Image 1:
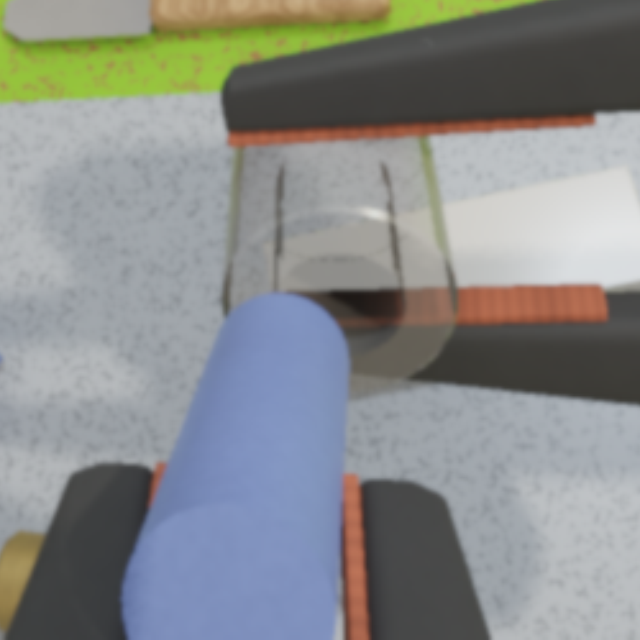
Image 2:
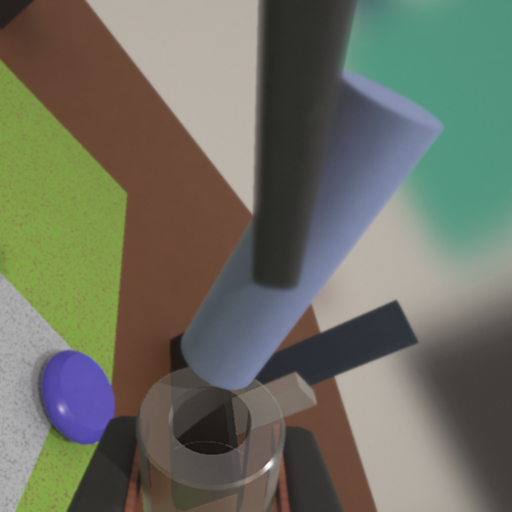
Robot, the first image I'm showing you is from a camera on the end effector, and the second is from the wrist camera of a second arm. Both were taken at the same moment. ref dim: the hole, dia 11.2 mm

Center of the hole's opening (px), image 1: (339,306)
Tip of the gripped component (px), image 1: (280,360)
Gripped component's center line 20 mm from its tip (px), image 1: (258,462)
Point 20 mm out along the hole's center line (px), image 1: (348,490)
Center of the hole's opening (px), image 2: (209,418)
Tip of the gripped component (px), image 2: (218,355)
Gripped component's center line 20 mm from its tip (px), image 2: (293,244)
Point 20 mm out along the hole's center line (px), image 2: (213,304)
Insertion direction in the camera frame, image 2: [0.02, 0.83, 0.56]
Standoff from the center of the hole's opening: 0.70 cm
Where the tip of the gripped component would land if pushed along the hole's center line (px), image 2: (216,390)
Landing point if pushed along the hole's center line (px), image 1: (281,303)

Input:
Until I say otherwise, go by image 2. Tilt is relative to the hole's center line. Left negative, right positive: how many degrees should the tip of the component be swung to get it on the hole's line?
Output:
23.3°

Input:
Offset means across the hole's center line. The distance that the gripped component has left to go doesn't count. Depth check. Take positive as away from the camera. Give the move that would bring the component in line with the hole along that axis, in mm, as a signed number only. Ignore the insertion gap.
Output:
-4.9

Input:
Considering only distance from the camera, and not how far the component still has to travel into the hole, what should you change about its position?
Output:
Move it closer to the camera

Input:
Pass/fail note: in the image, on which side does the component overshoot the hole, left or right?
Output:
Right

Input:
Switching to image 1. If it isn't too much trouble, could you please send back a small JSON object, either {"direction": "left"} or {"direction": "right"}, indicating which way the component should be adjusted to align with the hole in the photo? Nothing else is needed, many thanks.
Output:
{"direction": "right"}
